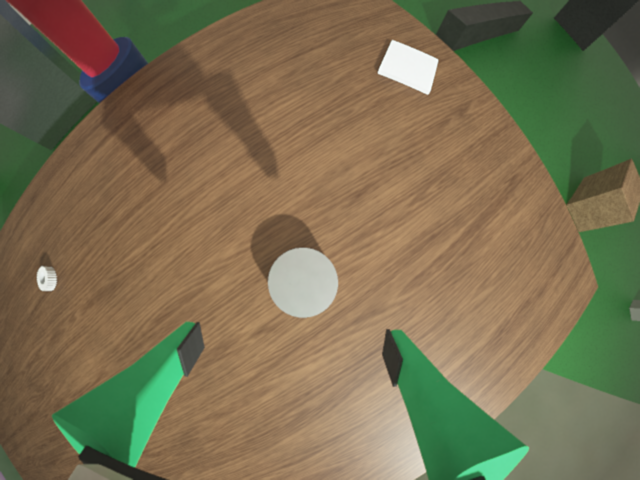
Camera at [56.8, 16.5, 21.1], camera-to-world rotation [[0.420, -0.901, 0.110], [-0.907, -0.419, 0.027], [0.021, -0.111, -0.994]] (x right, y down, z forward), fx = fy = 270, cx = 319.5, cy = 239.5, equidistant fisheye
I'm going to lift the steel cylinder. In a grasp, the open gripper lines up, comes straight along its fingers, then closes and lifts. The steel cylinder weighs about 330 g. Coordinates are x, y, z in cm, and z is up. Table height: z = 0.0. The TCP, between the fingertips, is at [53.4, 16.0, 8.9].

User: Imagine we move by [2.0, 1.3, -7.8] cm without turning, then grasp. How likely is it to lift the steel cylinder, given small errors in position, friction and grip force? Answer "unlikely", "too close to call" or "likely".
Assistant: likely

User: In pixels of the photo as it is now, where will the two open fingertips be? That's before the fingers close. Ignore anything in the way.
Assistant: [239, 281] and [353, 284]

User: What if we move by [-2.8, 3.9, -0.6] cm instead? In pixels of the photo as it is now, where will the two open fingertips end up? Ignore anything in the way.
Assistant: [135, 338] and [283, 358]

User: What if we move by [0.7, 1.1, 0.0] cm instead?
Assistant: [188, 311] and [368, 319]

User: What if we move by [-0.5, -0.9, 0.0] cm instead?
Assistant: [215, 353] and [395, 358]

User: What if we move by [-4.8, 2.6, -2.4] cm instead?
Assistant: [158, 368] and [293, 386]

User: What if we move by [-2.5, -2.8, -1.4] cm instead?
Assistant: [242, 391] and [400, 392]

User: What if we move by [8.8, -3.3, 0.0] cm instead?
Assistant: [342, 196] and [495, 206]

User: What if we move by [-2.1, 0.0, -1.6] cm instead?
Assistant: [201, 359] and [358, 368]
